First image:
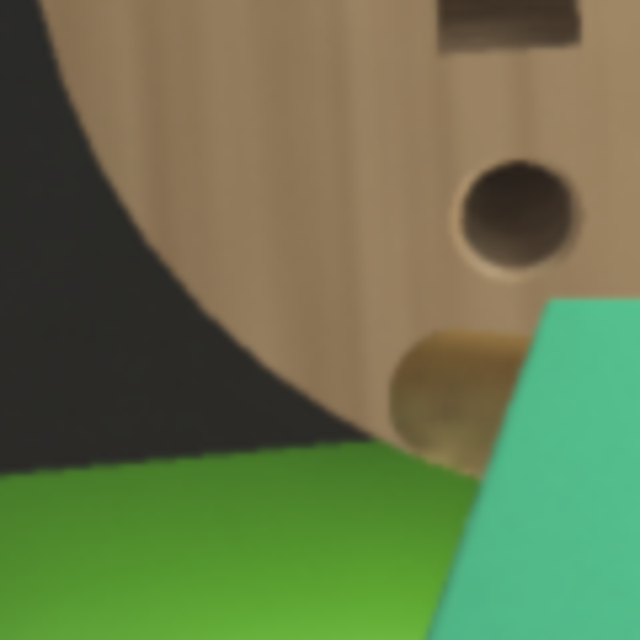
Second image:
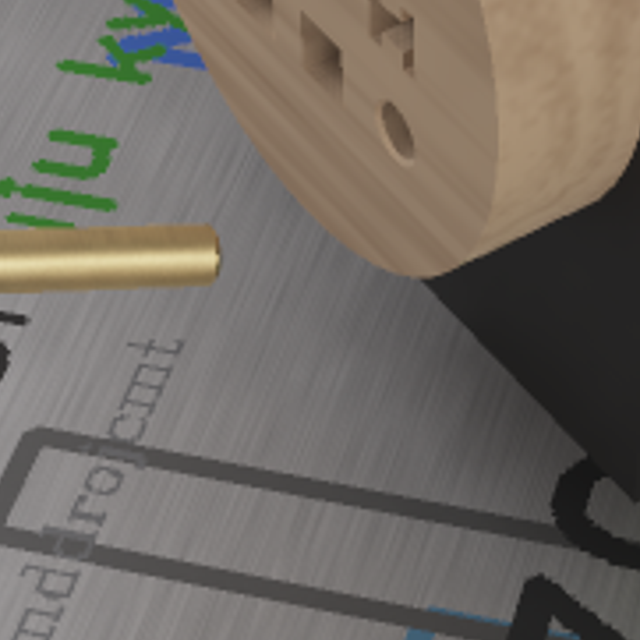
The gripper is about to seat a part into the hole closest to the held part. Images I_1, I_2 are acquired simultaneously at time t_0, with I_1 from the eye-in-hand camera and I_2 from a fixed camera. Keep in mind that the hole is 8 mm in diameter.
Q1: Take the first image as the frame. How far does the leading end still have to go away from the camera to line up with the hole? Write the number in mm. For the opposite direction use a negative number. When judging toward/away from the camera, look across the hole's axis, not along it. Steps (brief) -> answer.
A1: The first image: leading end at (450, 395), hole at (517, 218)
The second image: leading end at (214, 254), hole at (394, 132)
Let g be the gap along the axis, d the offset away from the first image's camera, and s the offset to the right in the first image
s ≈ -4.8 mm
In the first image it looks 9.8 mm out along the axis: 0.31 g + 0.95 d + 0.04 s = 9.8
In the second image it looks 26.6 mm out along the axis: 0.92 g - 0.27 d - 0.29 s = 26.6
Solving: g = 27.8 mm, d = 1.4 mm
Final answer: -1.4
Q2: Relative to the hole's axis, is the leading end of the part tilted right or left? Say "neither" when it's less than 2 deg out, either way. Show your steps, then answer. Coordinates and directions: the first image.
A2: Leading end at (450, 395)
10 mm back along its center line: (489, 403)
If it were straight, that would be at (450, 463)
The difference has a component of 41.8 px right
At about 18.3 px/mm, that's 41.8 / 18.3 = 2.3 mm
Its rear end leans asin(2.3 / 10) = 13° that way, so its leading end points left
Final answer: Left
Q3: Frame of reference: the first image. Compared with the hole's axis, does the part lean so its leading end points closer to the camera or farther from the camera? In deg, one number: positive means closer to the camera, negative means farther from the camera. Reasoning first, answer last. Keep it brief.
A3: Leading end at (450, 395)
10 mm back along its center line: (489, 403)
If it were straight, that would be at (450, 463)
The difference has a component of 51.0 px closer to the camera
At about 17.2 px/mm, that's 51.0 / 17.2 = 3.0 mm
Its rear end leans asin(3.0 / 10) = 17° that way, so its leading end points farther from the camera
Final answer: -17
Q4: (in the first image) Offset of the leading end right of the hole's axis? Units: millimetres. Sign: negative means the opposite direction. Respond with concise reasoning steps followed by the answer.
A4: Leading end at (450, 395), hole at (517, 218)
Gap along the axis ≈ 28.0 mm
Pushed straight in, it lands at (450, 244)
Its miss has a component of 68.3 px left
Scale that way ≈ 14.33 px/mm
Offset = 68.3 / 14.33 = 4.8 mm
Final answer: -4.8
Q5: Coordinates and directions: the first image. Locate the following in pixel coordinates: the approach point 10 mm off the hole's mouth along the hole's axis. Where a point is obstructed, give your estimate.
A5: (521, 264)
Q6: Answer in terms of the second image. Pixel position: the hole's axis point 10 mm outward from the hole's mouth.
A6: (327, 163)
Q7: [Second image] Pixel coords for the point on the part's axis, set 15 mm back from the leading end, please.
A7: (96, 258)
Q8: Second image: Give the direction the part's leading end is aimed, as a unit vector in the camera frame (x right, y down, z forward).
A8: [0.94, -0.06, 0.33]
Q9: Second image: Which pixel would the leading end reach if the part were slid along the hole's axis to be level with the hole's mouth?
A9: (402, 167)
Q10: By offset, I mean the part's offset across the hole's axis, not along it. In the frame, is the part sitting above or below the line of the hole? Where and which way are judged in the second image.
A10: Below
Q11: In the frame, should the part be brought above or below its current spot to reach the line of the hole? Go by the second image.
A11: Above
